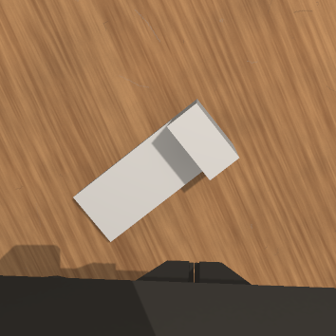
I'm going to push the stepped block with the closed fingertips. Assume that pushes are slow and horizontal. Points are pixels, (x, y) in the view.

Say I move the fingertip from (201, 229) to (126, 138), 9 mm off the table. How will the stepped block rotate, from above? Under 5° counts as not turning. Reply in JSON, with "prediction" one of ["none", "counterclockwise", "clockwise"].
{"prediction": "clockwise"}
